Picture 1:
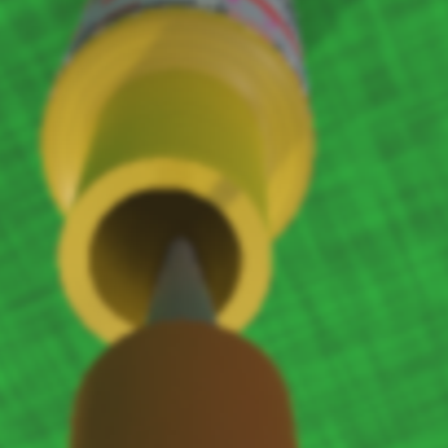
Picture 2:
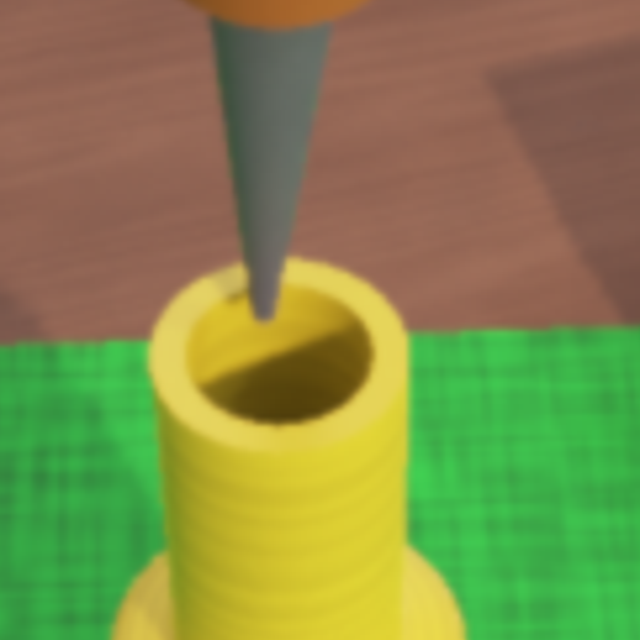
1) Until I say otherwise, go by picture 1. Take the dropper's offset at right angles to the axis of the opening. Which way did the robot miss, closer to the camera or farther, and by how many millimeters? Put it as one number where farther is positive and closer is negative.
-2 mm

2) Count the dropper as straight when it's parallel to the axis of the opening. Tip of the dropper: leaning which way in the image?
Left

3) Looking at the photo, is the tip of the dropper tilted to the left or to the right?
To the left.

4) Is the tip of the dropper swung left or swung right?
It's swung left.

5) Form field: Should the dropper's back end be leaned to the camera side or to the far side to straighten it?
The back end should be leaned 2° to the camera side.

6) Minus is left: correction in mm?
-1 mm

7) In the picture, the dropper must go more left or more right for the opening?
More left
